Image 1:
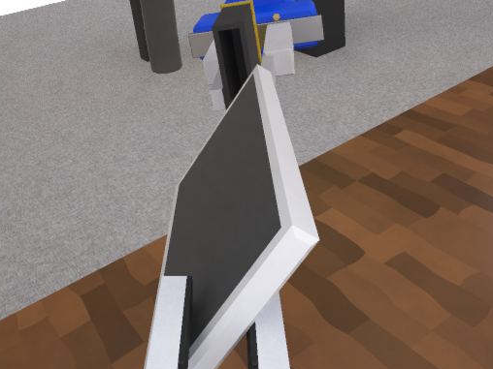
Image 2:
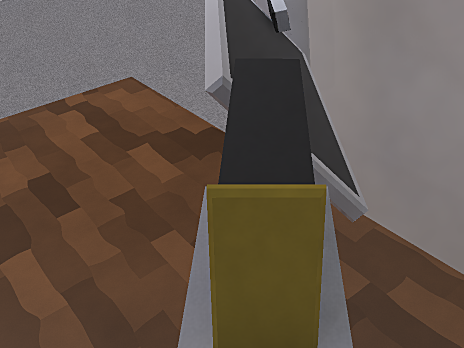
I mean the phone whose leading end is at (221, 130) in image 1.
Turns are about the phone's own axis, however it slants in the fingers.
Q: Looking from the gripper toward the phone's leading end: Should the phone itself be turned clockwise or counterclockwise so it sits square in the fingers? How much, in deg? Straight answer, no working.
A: Counterclockwise, 31°
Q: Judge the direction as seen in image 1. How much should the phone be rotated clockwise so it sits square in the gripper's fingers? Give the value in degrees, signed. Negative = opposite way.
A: -31
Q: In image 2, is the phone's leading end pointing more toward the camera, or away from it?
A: Toward
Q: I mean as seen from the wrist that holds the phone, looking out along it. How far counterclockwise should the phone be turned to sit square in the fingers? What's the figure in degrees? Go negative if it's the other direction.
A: +31
